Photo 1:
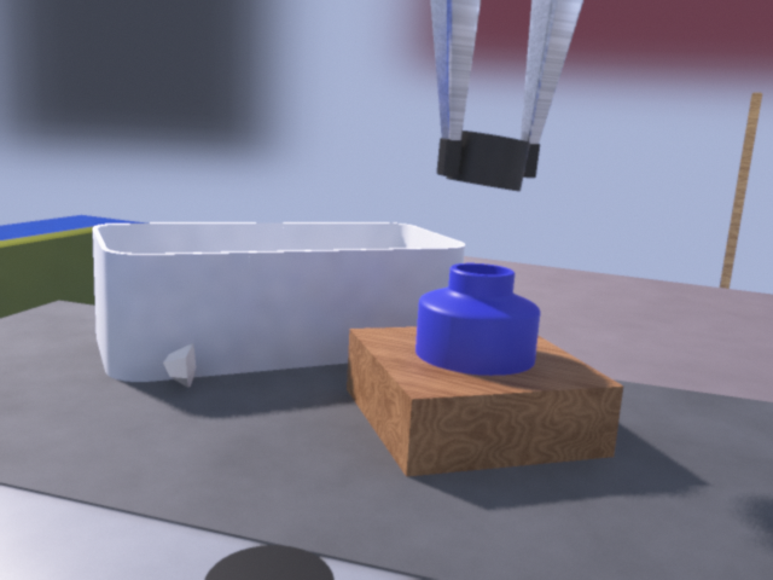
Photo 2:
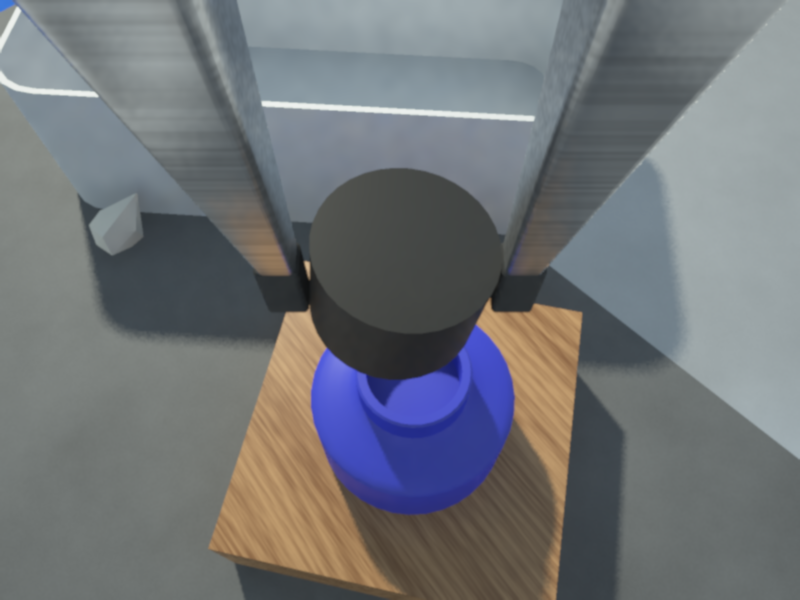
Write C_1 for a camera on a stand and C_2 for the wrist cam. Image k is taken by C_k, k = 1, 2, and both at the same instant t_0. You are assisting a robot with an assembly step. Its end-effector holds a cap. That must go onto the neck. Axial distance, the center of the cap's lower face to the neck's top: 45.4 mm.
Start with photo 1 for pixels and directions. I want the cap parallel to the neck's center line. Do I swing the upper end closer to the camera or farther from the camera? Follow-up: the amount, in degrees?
Closer, 4°
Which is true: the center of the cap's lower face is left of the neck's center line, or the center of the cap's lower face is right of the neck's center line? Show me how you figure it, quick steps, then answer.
Bottom at (482, 185), neck at (482, 269)
Gap along the axis ≈ 45.4 mm
Pushed straight on, it lands at (475, 270)
Its miss has a component of 7.1 px left
Scale that way ≈ 1.87 px/mm
Offset = 7.1 / 1.87 = 3.8 mm
Final answer: Left
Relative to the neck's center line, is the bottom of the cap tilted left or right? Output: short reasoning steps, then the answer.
Bottom at (482, 185)
20 mm back along its center line: (490, 146)
If it were straight, that would be at (486, 146)
The difference has a component of 3.9 px right
At about 1.95 px/mm, that's 3.9 / 1.95 = 2.0 mm
Its upper end leans asin(2.0 / 20) = 6° that way, so its bottom points left
Final answer: Left
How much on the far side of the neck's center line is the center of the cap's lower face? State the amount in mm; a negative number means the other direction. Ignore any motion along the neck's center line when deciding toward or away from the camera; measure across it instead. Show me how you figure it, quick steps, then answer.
Photo 1: bottom at (482, 185), neck at (482, 269)
Photo 2: bottom at (393, 302), neck at (413, 369)
Let g be the gap along the axis, d the offset away from photo 1's camera, and s the offset to the right in photo 1
s ≈ -3.8 mm
In photo 1 it looks 43.7 mm out along the axis: 0.98 g + 0.19 d = 43.7
In photo 2 it looks 15.6 mm out along the axis: 0.38 g + 0.77 d - 0.52 s = 15.6
Solving: g = 45.5 mm, d = -4.8 mm
Final answer: -4.8
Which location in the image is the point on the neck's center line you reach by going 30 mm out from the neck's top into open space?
(487, 214)
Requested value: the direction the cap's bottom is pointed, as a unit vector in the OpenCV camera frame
[-0.17, 0.97, 0.17]
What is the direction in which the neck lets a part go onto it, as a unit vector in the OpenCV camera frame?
[-0.06, 0.97, 0.23]
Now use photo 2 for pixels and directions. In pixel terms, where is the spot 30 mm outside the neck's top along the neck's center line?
(416, 325)
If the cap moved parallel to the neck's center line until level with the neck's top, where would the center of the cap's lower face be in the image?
(394, 373)
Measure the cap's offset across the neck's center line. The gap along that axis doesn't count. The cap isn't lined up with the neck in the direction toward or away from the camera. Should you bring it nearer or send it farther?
Farther
